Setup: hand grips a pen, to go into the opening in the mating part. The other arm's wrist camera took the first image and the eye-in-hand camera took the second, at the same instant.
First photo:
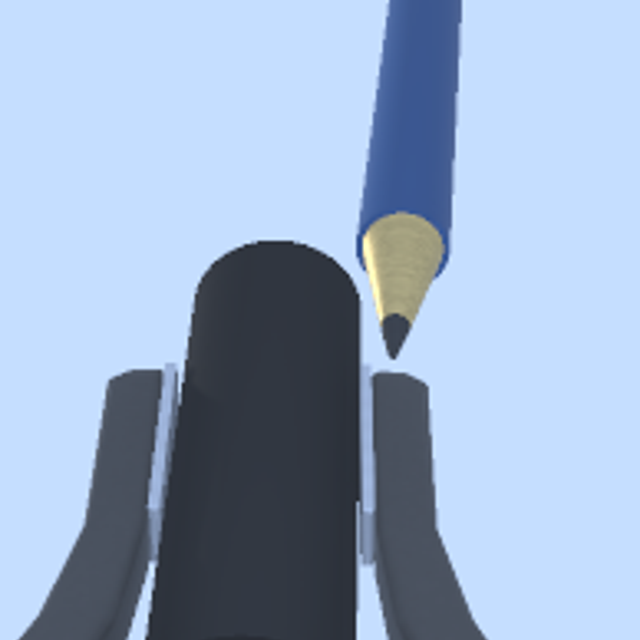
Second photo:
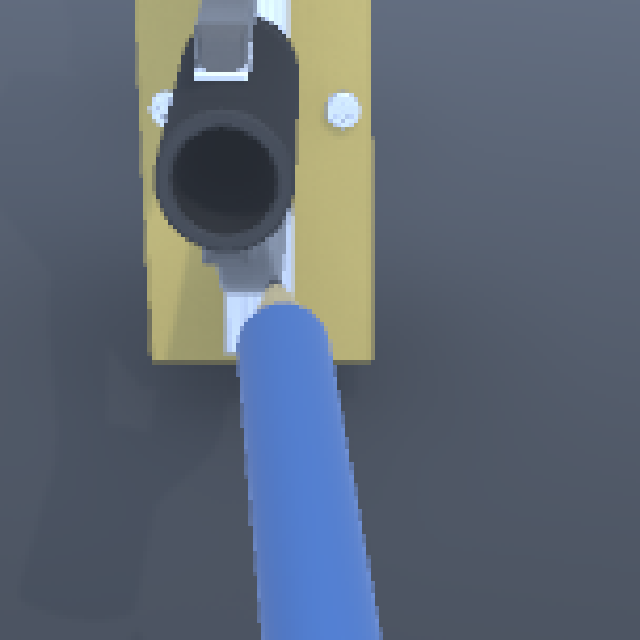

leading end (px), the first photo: (392, 354)
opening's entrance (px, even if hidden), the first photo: (277, 307)
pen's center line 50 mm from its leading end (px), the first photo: (416, 100)
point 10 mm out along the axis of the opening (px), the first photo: (283, 241)
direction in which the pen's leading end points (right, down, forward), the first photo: [-0.08, 0.53, -0.85]
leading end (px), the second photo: (274, 281)
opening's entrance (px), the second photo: (224, 182)
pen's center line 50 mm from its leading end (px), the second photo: (302, 493)
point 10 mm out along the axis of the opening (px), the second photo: (220, 210)
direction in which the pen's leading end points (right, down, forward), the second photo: [-0.11, -0.55, 0.83]
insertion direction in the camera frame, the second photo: [-0.04, -0.50, 0.87]
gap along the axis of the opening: 0.2 mm
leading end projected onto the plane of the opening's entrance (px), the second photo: (274, 281)
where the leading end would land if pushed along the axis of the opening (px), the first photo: (392, 356)
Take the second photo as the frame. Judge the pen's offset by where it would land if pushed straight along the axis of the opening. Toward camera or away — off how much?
9.0 mm away from the camera.
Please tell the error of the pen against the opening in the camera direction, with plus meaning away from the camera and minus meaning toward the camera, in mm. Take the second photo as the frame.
+9.0 mm
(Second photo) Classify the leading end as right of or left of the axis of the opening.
right
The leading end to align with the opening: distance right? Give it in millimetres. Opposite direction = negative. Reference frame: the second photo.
-5.9
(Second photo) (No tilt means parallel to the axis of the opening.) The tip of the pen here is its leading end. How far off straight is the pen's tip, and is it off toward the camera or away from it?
3°, toward the camera
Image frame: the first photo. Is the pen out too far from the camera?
Yes
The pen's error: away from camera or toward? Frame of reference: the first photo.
Away from the camera.
